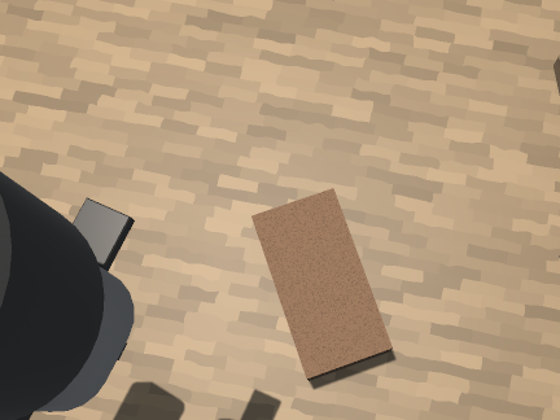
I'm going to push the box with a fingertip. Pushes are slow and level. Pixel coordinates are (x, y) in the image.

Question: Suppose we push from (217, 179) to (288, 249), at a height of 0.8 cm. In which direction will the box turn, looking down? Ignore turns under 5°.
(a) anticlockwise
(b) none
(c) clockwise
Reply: b
